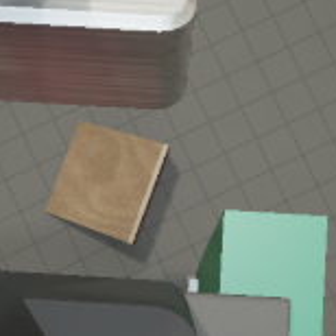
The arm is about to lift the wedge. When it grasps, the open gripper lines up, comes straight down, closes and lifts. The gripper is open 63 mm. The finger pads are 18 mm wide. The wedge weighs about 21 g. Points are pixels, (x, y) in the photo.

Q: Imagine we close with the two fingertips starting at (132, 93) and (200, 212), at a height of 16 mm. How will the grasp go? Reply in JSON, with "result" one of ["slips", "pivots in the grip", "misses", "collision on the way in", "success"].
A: {"result": "slips"}
